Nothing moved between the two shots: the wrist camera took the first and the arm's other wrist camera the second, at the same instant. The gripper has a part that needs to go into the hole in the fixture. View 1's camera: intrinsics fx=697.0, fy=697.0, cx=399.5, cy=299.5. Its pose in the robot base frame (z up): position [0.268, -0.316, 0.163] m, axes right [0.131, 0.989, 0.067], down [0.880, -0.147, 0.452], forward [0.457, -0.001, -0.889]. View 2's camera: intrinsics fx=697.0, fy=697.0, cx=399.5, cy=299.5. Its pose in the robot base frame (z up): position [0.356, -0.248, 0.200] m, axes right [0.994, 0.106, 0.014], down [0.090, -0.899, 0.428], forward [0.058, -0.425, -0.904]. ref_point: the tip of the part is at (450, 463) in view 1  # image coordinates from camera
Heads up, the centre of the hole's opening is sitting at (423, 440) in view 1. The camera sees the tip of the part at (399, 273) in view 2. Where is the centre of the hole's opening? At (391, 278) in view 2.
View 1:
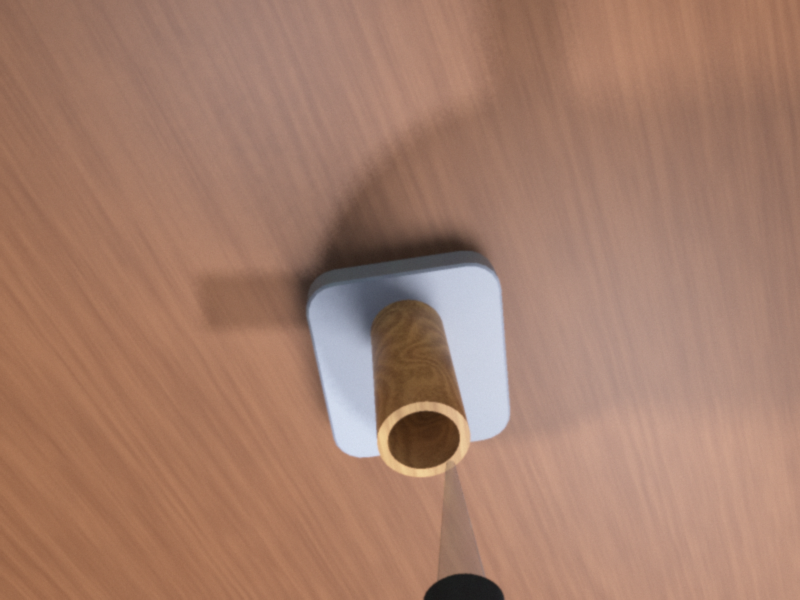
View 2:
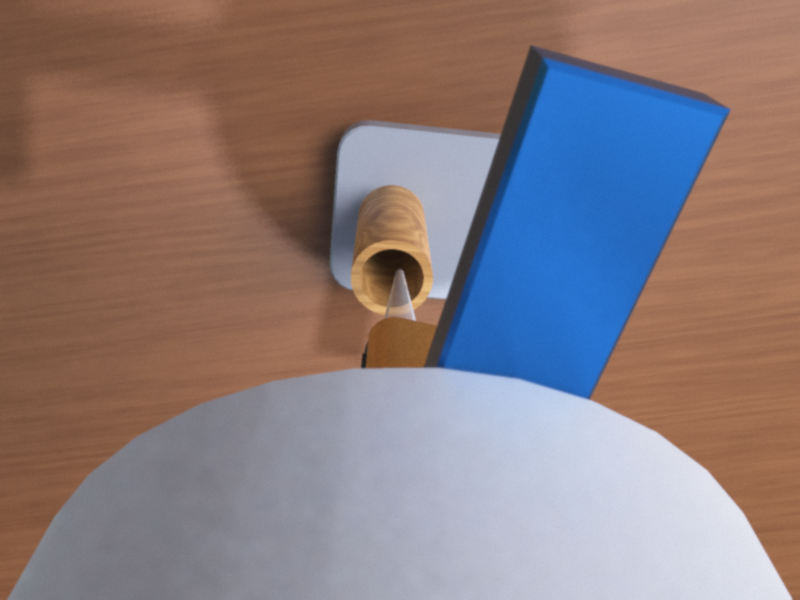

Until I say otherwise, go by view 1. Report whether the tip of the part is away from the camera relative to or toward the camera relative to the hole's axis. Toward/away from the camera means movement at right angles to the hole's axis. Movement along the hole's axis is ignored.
Away
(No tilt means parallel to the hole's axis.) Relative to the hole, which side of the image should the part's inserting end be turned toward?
Left
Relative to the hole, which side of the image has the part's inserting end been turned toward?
Right
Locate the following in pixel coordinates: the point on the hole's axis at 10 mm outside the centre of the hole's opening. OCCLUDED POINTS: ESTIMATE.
(428, 472)
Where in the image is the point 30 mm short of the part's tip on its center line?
(461, 583)
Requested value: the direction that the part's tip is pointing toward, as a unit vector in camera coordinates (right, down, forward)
[0.00, -0.46, 0.89]
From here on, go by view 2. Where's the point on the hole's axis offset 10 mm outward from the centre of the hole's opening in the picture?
(392, 296)
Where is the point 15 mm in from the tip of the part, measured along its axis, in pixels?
(399, 305)
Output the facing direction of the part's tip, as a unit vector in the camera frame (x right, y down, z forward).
[0.00, -0.49, 0.87]
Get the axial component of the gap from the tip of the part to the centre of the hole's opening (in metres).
0.0070 m
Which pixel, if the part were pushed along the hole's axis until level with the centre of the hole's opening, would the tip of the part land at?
(399, 261)
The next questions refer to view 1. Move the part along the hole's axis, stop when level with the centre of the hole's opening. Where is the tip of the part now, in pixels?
(446, 442)
